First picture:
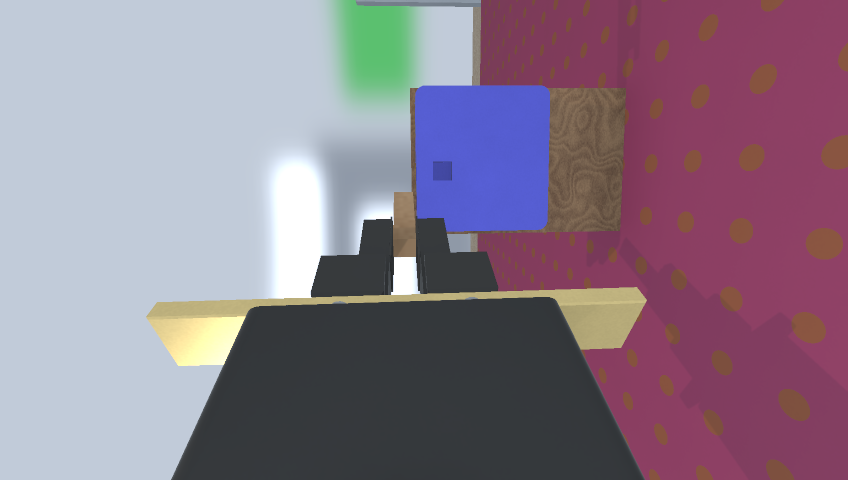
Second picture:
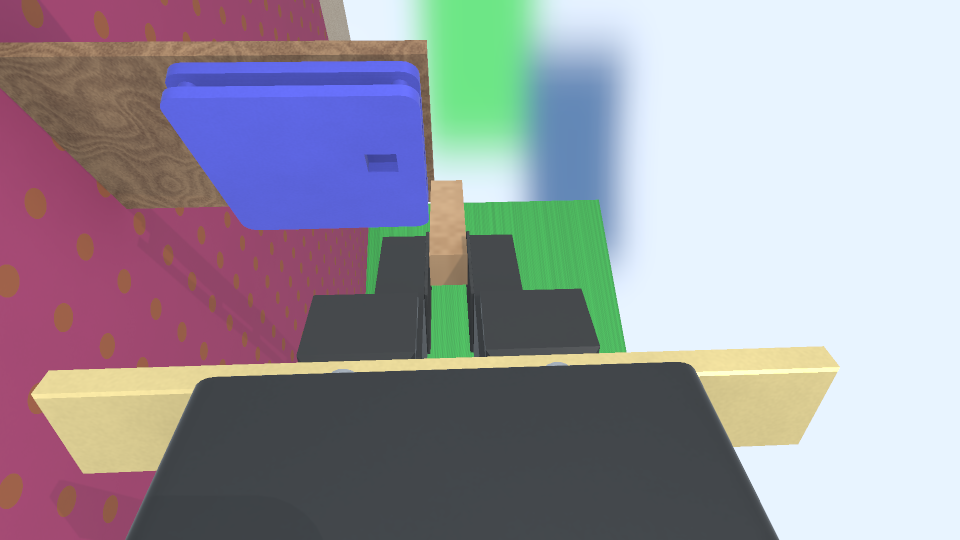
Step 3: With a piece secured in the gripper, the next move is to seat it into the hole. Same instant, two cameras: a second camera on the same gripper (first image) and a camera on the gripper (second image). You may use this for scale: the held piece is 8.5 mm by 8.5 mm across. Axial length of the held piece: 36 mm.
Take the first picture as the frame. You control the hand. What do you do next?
Swing the piece's rear end 30° up in the image, pivoting on its tip. Move the piece 19.6 mm right and 15.0 mm up in the image. Then push it straight in.
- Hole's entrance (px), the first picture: (442, 171)
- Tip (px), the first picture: (403, 200)
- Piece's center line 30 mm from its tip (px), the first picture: (404, 239)
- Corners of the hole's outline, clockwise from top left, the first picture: (432, 161), (451, 161), (451, 180), (433, 180)
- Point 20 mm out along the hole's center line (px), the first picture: (446, 167)
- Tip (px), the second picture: (446, 194)
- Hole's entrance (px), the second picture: (381, 163)
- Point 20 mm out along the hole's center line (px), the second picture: (380, 219)
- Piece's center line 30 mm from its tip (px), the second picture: (448, 255)
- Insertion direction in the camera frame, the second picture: [-0.05, -0.91, 0.40]
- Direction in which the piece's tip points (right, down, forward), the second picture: [-0.06, -0.59, 0.81]
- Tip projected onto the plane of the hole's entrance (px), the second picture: (444, 133)
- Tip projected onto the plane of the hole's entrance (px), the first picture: (404, 200)
